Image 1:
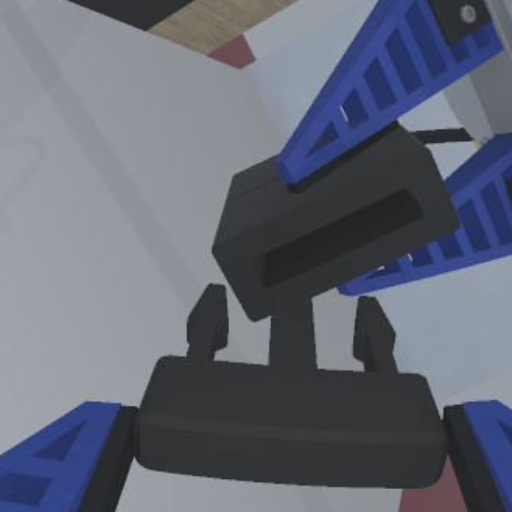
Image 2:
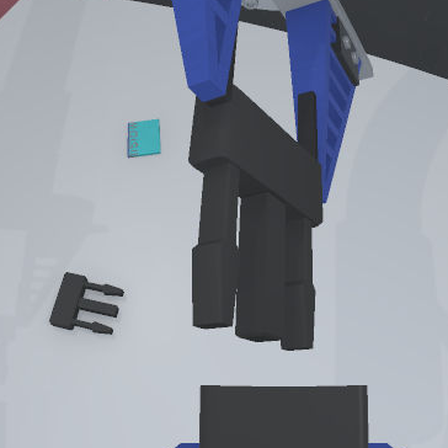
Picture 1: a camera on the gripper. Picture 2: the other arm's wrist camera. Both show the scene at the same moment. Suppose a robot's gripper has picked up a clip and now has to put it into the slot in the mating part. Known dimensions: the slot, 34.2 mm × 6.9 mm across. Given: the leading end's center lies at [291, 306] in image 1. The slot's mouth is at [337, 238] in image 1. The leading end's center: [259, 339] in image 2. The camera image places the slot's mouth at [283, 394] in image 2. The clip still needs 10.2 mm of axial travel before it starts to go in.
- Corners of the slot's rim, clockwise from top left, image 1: [248, 260], [412, 184], [426, 215], [264, 290]
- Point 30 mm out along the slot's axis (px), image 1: [356, 308]
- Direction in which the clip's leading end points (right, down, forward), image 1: [0.01, -0.18, 0.98]
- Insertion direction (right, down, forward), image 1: [-0.01, -0.18, 0.98]
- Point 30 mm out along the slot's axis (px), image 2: [283, 208]
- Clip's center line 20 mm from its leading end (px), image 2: [262, 233]
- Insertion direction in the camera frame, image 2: [0.00, 0.93, -0.36]
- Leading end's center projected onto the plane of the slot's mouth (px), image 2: [259, 396]
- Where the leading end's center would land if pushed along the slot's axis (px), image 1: [290, 282]
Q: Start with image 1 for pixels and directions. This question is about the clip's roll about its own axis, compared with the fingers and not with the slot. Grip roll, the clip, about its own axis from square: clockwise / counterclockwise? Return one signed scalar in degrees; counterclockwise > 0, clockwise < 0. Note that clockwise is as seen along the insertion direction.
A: -5
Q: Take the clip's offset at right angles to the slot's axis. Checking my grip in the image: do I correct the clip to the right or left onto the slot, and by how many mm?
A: Right, 10.1 mm
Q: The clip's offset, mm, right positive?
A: -10.1 mm
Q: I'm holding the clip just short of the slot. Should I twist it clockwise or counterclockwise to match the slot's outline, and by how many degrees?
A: Counterclockwise, 31 degrees.
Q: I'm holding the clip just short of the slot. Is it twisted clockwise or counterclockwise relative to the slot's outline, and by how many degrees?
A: Clockwise, 31 degrees.
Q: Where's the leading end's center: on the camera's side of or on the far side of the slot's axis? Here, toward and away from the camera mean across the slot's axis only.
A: Far side
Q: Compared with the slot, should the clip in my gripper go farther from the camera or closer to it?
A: It should go closer to the camera.
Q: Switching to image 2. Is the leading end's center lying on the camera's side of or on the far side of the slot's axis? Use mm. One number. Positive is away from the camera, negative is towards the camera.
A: +12.0
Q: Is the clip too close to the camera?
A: No.
